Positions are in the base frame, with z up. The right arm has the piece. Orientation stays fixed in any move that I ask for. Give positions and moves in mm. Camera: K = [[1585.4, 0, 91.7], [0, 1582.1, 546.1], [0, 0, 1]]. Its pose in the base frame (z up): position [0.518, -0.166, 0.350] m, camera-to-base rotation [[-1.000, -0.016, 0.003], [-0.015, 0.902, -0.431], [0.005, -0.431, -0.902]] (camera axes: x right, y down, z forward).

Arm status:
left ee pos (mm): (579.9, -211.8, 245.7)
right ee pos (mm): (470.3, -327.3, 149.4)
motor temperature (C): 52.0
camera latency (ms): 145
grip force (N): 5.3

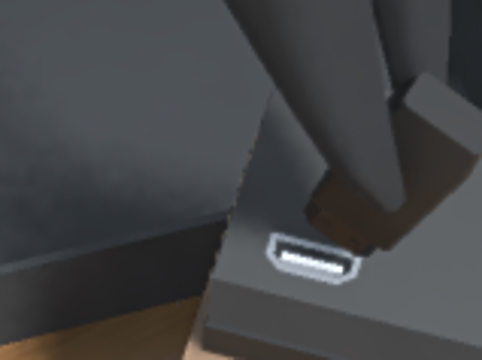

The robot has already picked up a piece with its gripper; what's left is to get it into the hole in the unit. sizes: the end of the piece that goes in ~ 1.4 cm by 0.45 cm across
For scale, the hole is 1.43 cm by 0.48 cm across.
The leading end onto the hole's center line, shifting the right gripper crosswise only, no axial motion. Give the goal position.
(473.4, -328.2, 149.4)

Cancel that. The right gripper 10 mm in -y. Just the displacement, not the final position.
(0.0, -10.0, 0.0)
